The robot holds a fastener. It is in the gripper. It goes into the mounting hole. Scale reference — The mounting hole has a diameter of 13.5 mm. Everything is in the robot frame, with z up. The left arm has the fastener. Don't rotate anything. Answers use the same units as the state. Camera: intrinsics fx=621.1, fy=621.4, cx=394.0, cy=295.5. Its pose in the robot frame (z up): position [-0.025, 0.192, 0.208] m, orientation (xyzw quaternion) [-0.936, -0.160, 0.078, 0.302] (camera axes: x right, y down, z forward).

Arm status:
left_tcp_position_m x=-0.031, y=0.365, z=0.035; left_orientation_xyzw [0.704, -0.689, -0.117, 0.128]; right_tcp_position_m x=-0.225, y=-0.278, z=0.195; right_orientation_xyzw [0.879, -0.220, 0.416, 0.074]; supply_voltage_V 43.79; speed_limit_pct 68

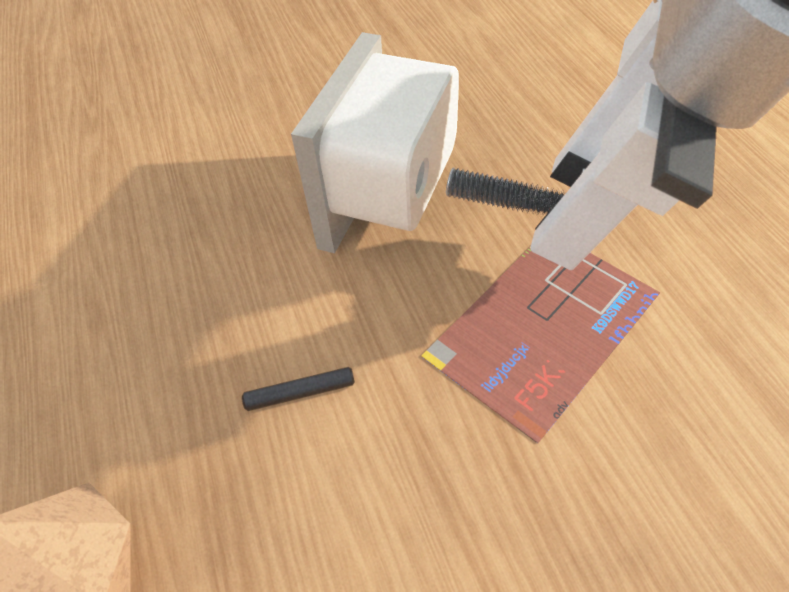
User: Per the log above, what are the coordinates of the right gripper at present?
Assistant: x=-0.225, y=-0.278, z=0.195

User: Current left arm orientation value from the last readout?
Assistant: [0.704, -0.689, -0.117, 0.128]
